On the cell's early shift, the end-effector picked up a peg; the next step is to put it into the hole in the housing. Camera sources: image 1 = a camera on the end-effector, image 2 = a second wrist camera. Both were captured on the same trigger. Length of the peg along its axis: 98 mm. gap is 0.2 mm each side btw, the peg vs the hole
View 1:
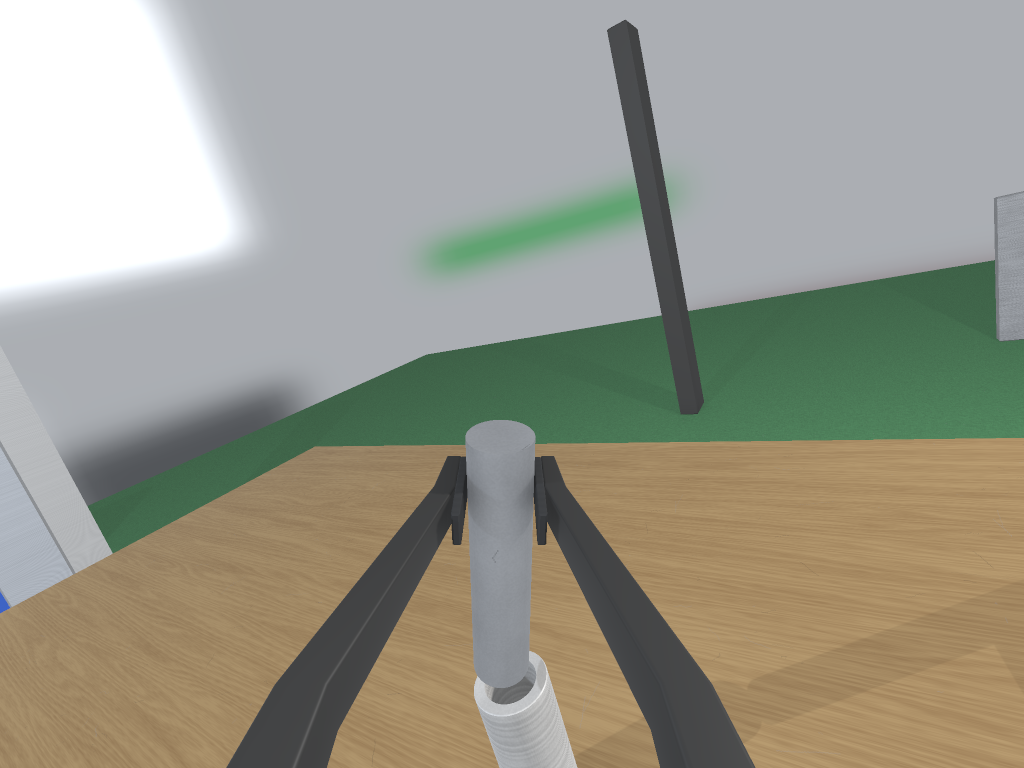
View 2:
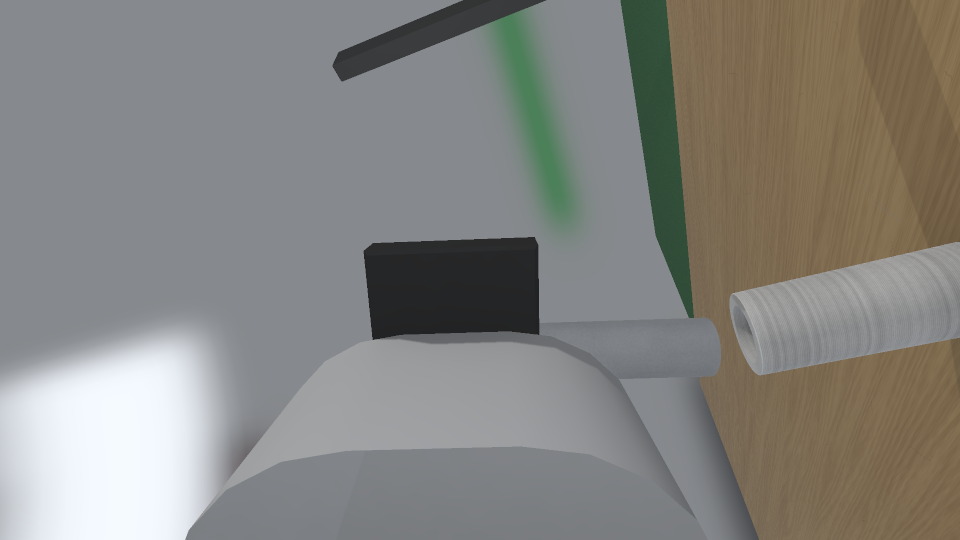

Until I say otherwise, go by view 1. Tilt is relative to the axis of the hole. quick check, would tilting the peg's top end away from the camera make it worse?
no
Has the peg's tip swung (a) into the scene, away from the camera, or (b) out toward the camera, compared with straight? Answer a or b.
a
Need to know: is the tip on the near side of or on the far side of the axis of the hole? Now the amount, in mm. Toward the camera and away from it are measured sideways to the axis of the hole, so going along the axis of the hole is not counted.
4.8 mm to the near side
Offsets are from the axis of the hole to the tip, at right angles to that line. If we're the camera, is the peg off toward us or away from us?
toward us
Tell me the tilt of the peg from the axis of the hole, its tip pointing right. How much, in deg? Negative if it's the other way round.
-12
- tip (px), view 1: (501, 661)
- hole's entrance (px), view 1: (510, 679)
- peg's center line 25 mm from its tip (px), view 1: (501, 613)
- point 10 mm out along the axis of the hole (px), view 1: (503, 659)
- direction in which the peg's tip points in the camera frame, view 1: [-0.01, 0.92, 0.39]
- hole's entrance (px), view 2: (744, 333)
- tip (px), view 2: (707, 346)
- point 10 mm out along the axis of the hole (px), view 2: (715, 339)
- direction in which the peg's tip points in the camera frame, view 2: [1.00, -0.04, -0.03]
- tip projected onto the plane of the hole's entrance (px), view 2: (749, 338)
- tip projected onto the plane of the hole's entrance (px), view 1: (511, 690)
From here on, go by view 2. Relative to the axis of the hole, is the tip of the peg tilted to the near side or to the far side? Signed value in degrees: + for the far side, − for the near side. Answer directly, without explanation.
+15
